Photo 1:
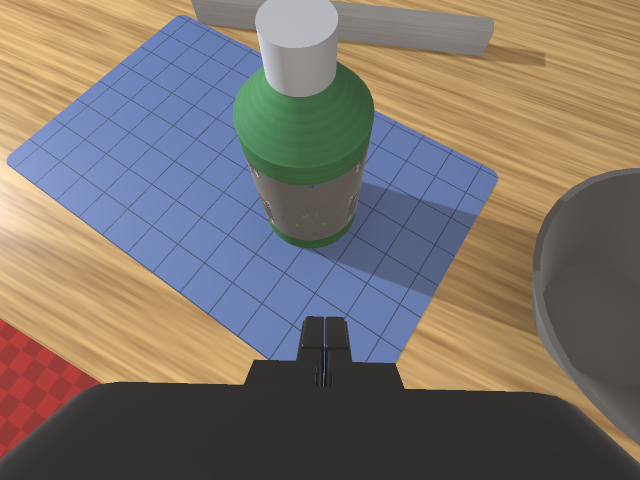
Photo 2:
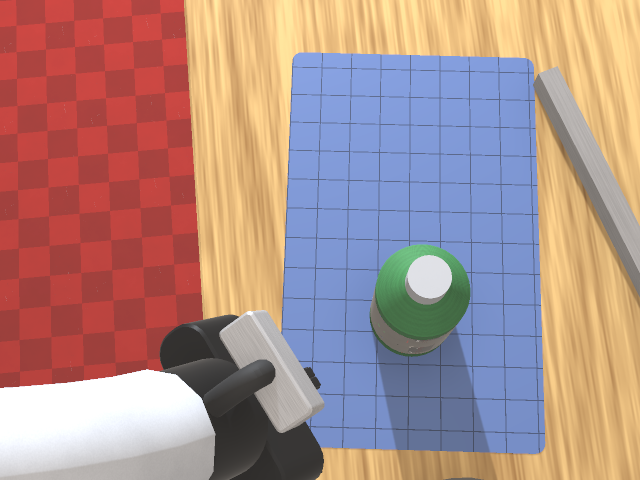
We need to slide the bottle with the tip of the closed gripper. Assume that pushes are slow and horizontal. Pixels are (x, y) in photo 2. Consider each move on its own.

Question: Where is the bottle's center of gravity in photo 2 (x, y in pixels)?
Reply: [417, 301]

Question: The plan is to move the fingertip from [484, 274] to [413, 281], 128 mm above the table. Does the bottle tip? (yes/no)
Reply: yes

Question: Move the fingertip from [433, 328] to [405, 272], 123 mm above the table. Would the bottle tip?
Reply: Yes
